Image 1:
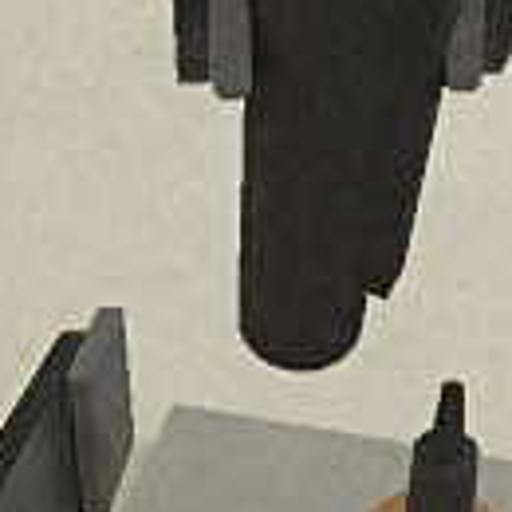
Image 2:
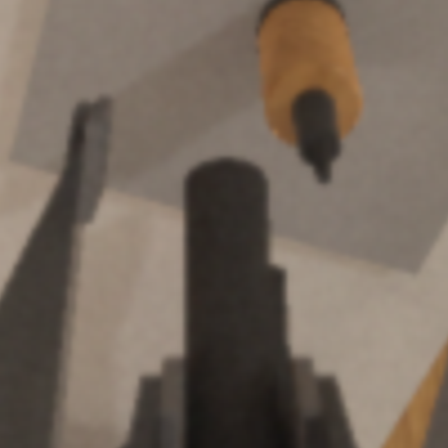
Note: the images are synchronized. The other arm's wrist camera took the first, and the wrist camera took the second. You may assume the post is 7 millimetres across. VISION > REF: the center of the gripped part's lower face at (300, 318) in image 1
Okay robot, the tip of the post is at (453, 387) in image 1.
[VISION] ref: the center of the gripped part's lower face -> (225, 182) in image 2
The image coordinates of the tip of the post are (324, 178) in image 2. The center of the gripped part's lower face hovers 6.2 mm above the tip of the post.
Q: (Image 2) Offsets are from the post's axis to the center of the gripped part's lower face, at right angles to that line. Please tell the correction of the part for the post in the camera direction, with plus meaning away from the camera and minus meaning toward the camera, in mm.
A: +4.8 mm
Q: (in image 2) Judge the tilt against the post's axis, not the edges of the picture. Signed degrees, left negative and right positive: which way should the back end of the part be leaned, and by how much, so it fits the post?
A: +2°
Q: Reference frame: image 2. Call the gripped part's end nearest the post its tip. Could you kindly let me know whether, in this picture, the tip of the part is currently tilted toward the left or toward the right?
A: The tip is tilted toward the right.
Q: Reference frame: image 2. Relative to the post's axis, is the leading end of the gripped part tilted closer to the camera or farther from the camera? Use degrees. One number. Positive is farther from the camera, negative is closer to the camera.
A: -20
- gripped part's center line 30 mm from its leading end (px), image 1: (324, 96)
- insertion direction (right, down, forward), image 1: [-0.06, 0.80, 0.60]
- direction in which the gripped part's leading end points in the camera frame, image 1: [-0.11, 0.54, 0.84]
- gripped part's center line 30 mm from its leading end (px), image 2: (230, 389)
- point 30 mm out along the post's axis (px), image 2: (346, 317)
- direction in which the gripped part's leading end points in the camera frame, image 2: [-0.02, -0.87, 0.50]
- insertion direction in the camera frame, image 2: [-0.01, -0.64, 0.77]
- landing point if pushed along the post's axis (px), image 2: (225, 157)
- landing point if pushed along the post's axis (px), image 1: (299, 372)
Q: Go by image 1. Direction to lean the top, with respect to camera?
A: Away from the camera.
